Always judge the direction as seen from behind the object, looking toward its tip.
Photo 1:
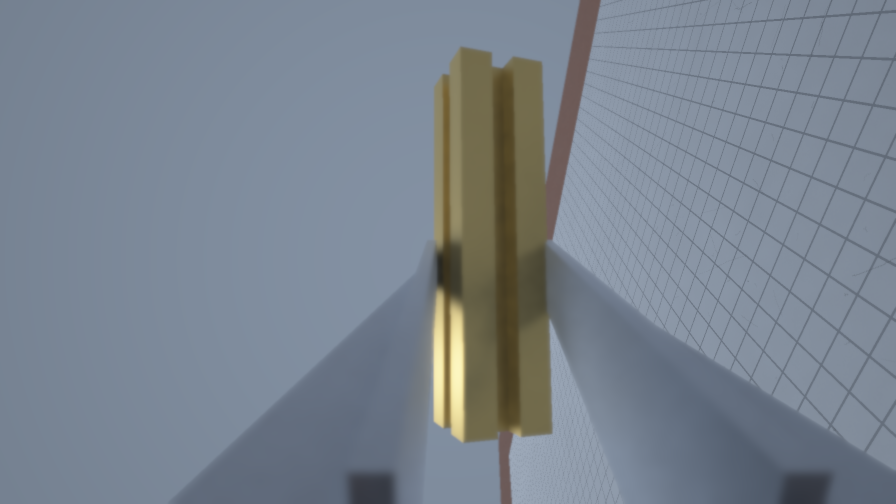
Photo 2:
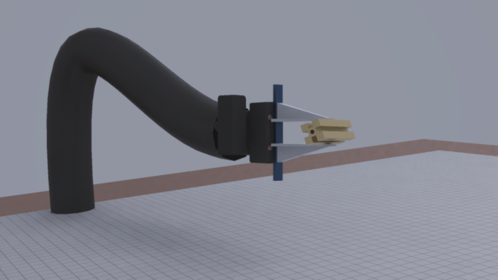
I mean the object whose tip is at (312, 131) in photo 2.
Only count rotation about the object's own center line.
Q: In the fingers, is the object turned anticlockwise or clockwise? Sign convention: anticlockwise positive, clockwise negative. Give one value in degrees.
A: -19
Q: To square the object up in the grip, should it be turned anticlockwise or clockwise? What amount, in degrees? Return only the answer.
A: Anticlockwise, 19 degrees
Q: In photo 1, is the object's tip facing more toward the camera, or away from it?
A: Away
